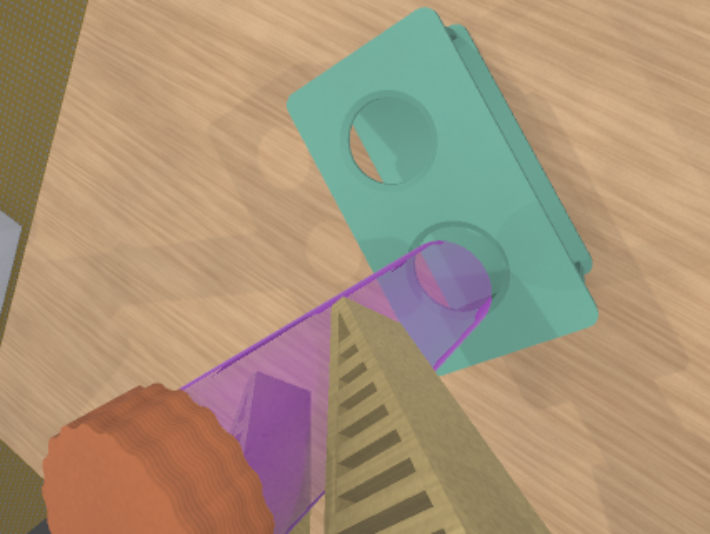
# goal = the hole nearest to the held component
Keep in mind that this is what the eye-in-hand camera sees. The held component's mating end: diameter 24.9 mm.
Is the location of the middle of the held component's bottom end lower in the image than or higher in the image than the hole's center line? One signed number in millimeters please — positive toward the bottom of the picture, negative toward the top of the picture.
-0.1
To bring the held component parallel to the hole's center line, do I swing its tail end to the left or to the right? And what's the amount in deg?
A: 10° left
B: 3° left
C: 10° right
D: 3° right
C
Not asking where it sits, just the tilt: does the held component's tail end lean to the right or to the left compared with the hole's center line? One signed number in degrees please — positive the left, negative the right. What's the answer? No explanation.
10
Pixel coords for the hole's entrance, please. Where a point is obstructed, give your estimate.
(456,271)
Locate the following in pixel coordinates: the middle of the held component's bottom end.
(446,285)
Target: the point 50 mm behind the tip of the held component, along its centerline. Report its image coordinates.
(346,366)
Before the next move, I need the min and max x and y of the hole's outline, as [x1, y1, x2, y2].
[412, 227, 502, 313]
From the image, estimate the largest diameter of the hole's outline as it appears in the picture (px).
92 px
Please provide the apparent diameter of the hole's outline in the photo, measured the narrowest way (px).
83 px
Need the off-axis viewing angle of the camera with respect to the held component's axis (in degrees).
29°
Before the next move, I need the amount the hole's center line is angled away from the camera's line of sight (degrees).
21°
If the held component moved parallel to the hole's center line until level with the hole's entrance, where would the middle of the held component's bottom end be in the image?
(455,270)
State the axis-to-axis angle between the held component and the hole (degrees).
10°
